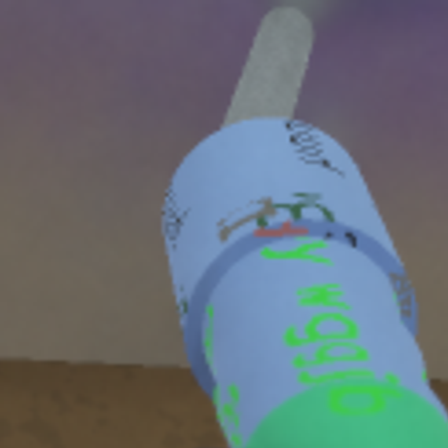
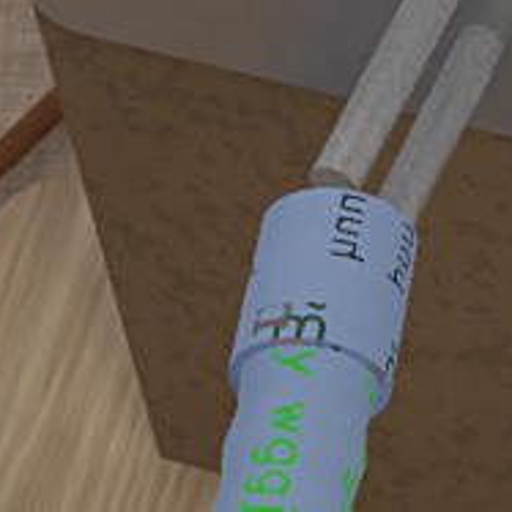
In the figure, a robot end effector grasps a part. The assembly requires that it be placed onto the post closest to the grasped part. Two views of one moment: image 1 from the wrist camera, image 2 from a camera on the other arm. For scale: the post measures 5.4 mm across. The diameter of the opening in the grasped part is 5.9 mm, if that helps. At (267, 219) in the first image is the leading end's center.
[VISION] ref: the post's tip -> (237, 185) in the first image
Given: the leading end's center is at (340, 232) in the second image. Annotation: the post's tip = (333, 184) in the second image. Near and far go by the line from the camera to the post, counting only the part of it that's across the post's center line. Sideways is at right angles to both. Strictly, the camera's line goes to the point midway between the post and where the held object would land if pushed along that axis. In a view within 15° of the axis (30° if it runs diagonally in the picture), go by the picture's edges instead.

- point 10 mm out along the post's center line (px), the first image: (220, 237)
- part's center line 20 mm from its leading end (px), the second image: (306, 398)
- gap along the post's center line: 5.3 mm
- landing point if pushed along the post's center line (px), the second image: (360, 193)
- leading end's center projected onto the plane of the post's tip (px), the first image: (274, 193)

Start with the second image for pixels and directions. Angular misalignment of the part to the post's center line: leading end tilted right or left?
left

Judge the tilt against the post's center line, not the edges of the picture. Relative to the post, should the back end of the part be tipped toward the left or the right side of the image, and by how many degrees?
Toward the left side, 13 degrees
